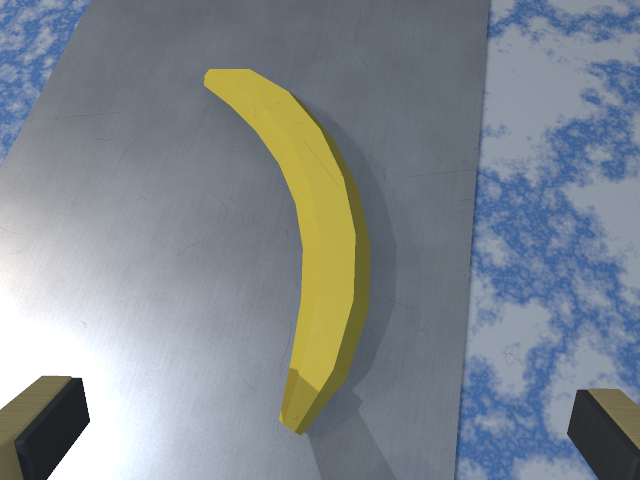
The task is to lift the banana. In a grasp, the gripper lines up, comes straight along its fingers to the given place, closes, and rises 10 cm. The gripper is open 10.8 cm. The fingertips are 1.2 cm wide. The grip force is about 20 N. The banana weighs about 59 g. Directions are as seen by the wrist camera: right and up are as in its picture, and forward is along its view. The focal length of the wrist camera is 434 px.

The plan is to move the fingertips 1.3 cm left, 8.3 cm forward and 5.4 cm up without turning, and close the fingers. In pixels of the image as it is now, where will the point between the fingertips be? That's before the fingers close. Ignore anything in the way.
(291, 198)

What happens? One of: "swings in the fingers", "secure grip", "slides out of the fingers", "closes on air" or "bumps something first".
secure grip
